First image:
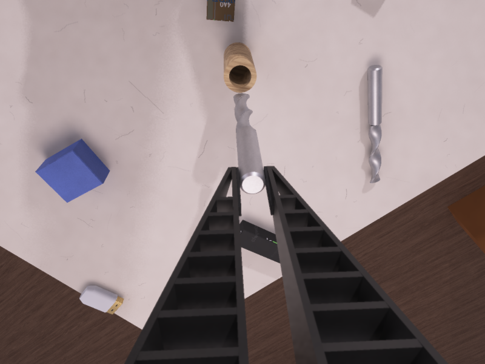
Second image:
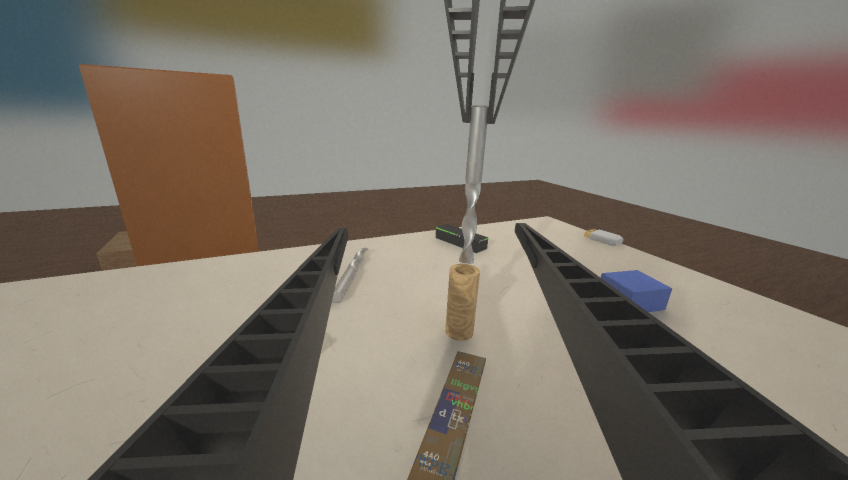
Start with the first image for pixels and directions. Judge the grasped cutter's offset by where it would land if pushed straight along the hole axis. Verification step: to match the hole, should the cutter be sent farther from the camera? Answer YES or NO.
NO

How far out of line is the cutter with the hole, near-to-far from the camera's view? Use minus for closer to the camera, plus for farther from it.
+12.4 mm

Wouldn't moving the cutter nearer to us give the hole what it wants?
Yes
